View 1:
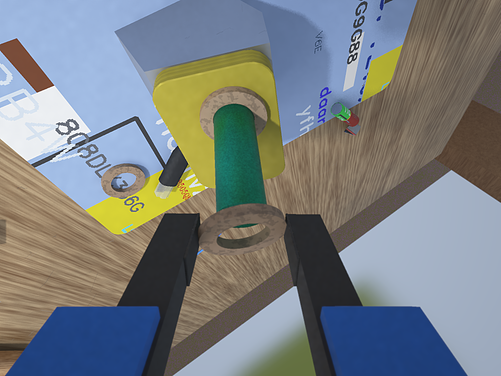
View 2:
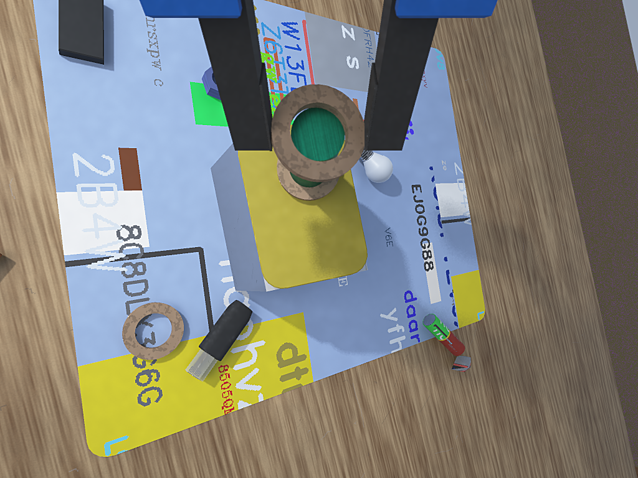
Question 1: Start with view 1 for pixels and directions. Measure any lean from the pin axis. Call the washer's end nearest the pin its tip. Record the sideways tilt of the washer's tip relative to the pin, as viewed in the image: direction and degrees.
Left, 6°
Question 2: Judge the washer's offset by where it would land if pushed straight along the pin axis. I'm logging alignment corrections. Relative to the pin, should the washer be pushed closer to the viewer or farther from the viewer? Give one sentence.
It should be pushed closer to the viewer.
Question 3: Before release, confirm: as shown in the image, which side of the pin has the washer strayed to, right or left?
Left
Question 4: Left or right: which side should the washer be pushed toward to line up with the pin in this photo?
right
